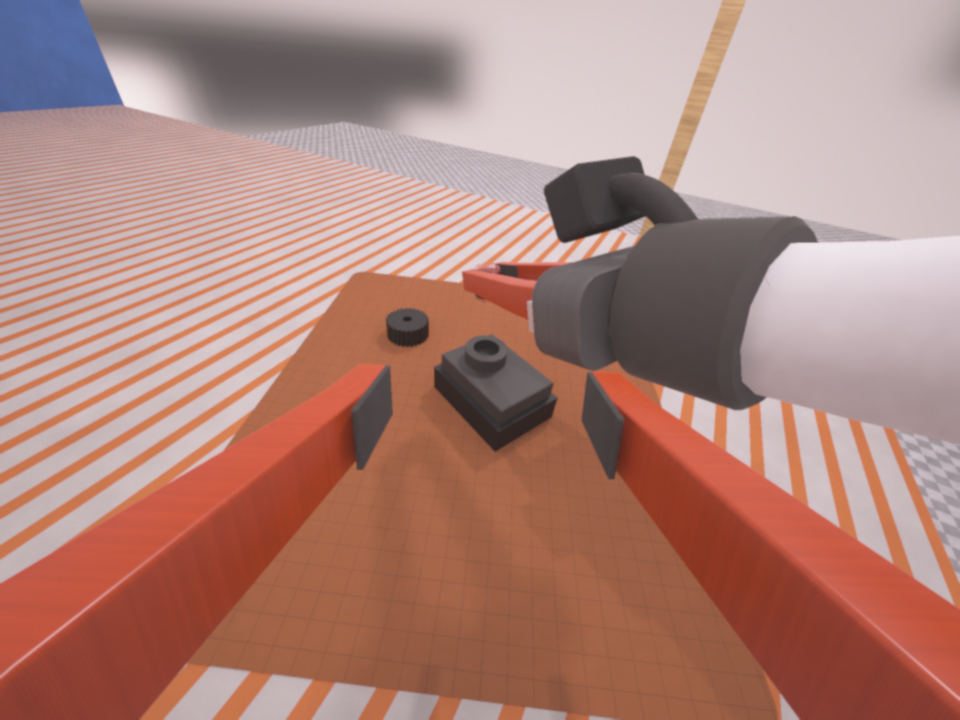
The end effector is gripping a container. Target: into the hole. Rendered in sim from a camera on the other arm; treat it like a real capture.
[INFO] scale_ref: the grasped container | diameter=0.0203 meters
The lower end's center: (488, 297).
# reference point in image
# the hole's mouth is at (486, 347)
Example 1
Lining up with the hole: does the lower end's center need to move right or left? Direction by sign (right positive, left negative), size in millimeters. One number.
3.0

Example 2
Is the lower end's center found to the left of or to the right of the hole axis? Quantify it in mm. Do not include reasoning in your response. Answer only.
Left, 3.0 mm

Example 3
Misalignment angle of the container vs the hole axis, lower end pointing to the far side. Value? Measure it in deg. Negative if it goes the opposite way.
-2
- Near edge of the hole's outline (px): (485, 355)
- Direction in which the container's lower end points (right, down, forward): [0.09, 0.79, 0.61]
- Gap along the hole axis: 46.2 mm
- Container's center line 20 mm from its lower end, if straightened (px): (491, 273)
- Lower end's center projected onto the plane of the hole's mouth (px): (483, 344)
